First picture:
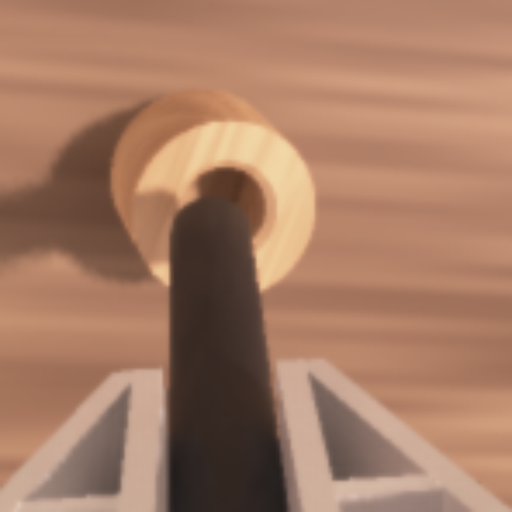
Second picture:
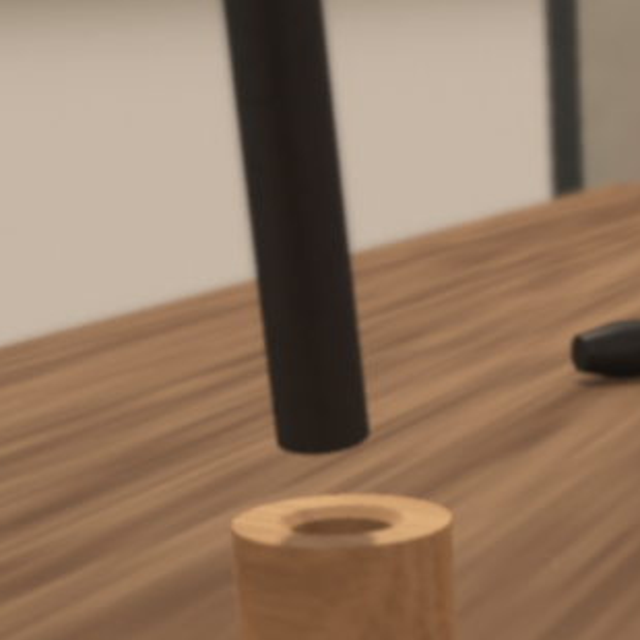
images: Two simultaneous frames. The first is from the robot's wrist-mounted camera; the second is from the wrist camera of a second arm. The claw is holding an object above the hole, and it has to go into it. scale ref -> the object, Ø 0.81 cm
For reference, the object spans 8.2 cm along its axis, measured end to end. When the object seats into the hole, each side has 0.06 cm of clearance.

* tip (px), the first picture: (211, 235)
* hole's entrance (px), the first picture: (225, 212)
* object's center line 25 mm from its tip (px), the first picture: (216, 323)
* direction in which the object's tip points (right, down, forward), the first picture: [-0.06, -0.34, 0.94]
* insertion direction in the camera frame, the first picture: [-0.25, -0.34, 0.91]
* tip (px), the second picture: (323, 436)
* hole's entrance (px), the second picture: (340, 519)
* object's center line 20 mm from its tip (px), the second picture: (297, 213)
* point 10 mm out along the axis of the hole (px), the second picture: (335, 407)
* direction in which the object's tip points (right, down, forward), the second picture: [0.12, 0.96, 0.26]
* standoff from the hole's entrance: 0.80 cm
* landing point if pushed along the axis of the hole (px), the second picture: (327, 528)
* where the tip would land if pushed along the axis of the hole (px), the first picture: (195, 212)
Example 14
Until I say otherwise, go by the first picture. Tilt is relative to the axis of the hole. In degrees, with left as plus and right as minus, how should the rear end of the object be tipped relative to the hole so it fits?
-11°
